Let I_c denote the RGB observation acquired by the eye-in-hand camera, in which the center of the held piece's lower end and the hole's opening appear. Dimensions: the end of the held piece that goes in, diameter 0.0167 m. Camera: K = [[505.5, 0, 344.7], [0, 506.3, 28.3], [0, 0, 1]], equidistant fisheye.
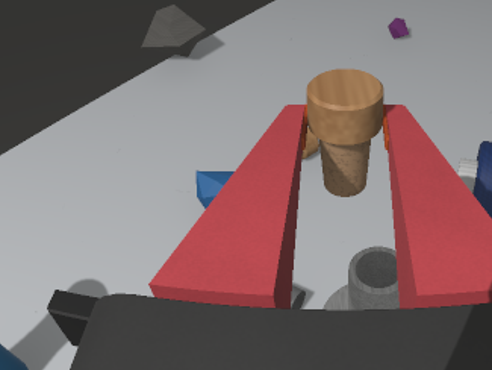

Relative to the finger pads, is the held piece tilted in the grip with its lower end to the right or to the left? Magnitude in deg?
0°
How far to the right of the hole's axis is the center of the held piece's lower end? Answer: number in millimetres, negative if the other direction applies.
-13.3
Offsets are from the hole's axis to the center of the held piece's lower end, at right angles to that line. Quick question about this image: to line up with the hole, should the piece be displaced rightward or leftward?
It should be displaced rightward.
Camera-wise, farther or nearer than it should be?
Farther
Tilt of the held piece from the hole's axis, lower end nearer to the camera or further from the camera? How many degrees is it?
Nearer, 3°
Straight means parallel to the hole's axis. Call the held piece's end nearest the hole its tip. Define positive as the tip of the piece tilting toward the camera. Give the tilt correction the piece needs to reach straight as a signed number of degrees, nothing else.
-3
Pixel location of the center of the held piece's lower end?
(345, 182)
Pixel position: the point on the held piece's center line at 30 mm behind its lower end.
(345, 111)
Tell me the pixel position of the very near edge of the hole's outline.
(378, 288)
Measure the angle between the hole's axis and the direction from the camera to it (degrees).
35°
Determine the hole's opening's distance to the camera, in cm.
19.7 cm
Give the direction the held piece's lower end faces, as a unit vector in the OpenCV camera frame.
[0.00, 0.91, 0.42]
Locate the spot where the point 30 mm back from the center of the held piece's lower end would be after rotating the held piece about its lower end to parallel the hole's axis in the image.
(345, 114)
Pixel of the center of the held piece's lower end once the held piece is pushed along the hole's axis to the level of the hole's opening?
(345, 244)
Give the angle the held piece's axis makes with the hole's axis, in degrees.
3°
